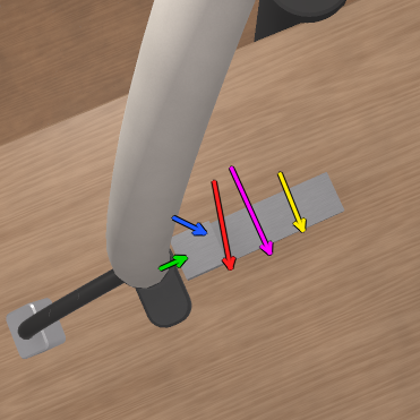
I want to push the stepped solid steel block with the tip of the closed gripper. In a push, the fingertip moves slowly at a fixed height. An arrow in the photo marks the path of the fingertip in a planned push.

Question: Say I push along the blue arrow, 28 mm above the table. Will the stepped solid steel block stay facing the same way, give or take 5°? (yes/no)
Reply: no
